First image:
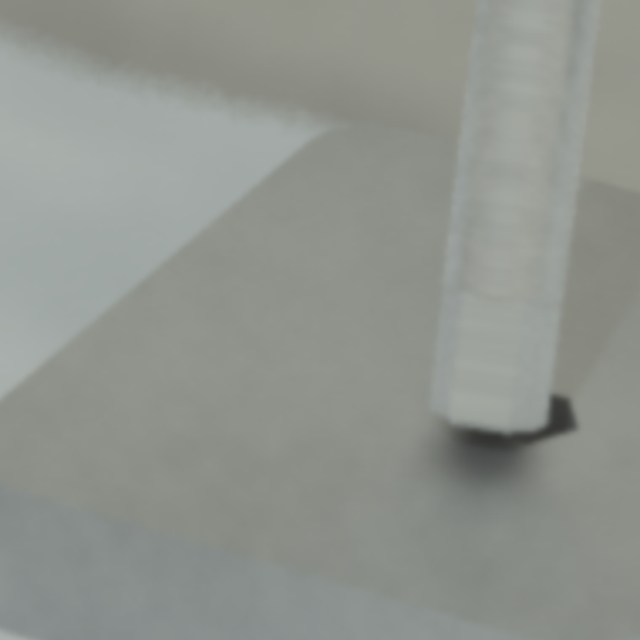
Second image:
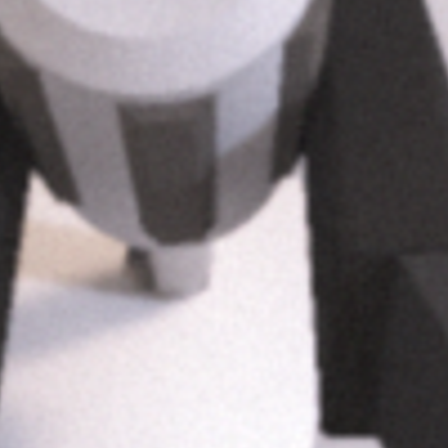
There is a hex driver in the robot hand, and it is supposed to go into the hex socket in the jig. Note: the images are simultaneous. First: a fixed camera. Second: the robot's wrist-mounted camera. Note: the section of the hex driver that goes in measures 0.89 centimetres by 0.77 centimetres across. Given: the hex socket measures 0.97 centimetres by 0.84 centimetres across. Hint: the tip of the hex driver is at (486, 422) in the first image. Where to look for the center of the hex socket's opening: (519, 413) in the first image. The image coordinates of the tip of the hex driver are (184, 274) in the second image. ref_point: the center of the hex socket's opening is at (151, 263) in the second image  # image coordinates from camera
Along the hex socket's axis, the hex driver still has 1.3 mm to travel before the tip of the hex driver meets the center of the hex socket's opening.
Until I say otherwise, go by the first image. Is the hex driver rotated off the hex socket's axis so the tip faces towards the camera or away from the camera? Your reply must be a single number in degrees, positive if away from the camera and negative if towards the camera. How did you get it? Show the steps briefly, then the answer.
If it were straight, the hex driver would be seen about 61° from end-on
It's seen about 81° from end-on
Its rear end leans 81 - 61 = 20° away from the camera, so its tip points towards the camera
=> -20

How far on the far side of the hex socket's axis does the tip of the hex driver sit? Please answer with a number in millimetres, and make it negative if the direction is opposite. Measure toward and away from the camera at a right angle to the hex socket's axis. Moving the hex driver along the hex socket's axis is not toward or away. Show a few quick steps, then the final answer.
The first image: tip at (486, 422), hex socket at (519, 413)
The second image: tip at (184, 274), hex socket at (151, 263)
Let g be the gap along the axis, d the offset away from the first image's camera, and s the offset to the right in the first image
s ≈ -2.4 mm
In the first image it looks -0.9 mm out along the axis: 0.88 g + 0.48 d = -0.9
In the second image it looks 2.6 mm out along the axis: 0.38 g - 0.77 d + 0.51 s = 2.6
Solving: g = 1.3 mm, d = -4.3 mm
=> -4.3

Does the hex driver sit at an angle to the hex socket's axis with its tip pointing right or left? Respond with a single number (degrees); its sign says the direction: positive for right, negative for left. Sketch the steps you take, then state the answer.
Tip at (486, 422)
20 mm back along its center line: (519, 155)
If it were straight, that would be at (508, 178)
The difference has a component of 9.0 px right
At about 13.88 px/mm, that's 9.0 / 13.88 = 0.6 mm
Its rear end leans asin(0.6 / 20) = 2° that way, so its tip points left
=> -2

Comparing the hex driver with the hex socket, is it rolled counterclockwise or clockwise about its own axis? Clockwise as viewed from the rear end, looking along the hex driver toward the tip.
Counterclockwise

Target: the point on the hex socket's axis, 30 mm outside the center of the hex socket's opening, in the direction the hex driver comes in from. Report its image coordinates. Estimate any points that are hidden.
(553, 46)

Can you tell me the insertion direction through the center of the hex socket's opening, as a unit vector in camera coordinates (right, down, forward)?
[-0.14, 0.83, 0.54]

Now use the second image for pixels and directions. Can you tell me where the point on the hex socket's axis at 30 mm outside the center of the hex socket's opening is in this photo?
(220, 207)

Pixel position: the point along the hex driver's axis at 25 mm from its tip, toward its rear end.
(179, 231)

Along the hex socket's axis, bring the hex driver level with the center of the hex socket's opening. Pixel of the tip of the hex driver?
(181, 276)

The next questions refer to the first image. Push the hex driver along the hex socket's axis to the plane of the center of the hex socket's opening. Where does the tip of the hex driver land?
(485, 437)
